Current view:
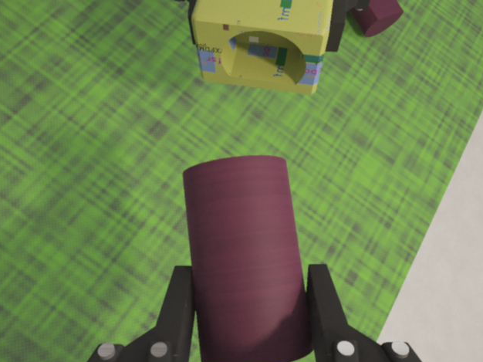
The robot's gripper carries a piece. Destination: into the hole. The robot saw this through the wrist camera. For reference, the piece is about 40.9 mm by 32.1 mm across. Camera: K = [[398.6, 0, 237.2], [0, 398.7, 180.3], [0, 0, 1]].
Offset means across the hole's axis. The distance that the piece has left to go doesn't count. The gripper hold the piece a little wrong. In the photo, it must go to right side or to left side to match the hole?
Right side
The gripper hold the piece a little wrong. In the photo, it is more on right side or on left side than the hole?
Left side
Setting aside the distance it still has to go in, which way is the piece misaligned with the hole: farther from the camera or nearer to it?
Nearer
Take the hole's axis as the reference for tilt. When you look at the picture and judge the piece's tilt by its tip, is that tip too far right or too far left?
The tip is too far left.
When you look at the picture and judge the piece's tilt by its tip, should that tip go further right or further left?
The tip should go further right.
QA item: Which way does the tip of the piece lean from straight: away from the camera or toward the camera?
The tip leans 14° toward the camera.
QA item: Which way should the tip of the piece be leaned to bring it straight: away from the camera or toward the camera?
The tip should be leaned 14° away from the camera.
